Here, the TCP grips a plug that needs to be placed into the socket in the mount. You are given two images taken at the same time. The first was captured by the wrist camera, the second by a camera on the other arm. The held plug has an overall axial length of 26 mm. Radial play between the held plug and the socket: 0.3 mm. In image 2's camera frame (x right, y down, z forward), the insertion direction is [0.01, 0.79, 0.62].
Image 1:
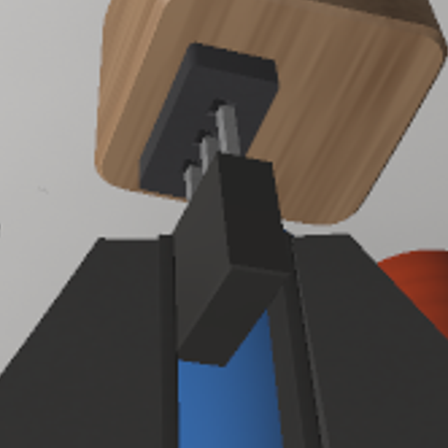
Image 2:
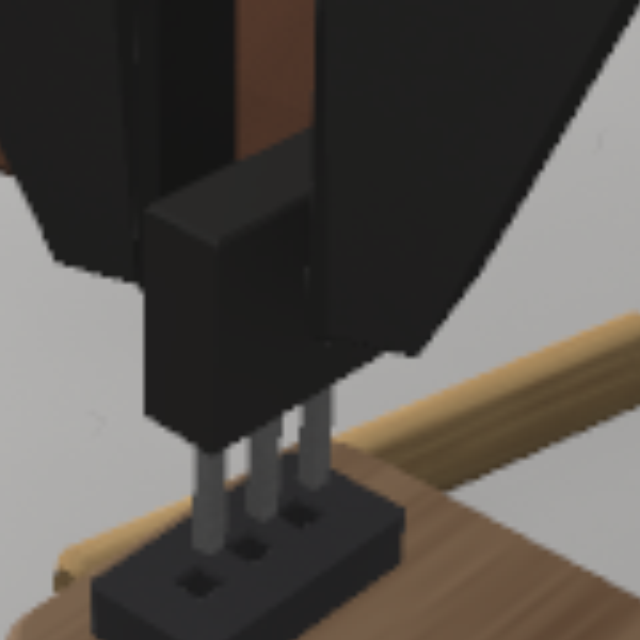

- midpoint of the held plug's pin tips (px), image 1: [209, 141]
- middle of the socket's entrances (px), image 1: [206, 139]
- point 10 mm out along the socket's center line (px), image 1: [211, 199]
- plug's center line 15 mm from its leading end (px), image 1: [218, 237]
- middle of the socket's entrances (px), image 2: [251, 546]
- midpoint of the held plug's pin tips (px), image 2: [261, 512]
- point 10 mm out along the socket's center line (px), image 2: [253, 425]
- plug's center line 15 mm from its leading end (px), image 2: [269, 327]
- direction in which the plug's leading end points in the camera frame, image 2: [-0.01, 0.78, 0.63]
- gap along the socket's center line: 2 mm
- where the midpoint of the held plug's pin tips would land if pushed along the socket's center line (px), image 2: [261, 535]
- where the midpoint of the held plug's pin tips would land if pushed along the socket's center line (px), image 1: [208, 130]

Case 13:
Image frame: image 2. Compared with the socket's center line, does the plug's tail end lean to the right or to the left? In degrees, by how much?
1° right

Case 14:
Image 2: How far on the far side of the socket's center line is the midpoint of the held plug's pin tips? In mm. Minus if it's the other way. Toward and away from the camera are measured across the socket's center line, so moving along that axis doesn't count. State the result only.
1

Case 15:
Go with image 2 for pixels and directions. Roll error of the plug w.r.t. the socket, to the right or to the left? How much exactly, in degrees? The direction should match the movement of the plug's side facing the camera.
2° left

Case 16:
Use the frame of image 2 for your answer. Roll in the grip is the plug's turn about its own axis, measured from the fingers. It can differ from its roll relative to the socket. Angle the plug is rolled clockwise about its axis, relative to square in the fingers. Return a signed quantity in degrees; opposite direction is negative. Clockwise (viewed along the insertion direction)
19

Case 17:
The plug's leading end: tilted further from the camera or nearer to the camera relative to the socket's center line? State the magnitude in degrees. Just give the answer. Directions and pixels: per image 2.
1° further

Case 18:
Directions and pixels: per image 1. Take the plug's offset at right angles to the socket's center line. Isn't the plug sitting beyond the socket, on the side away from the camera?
No
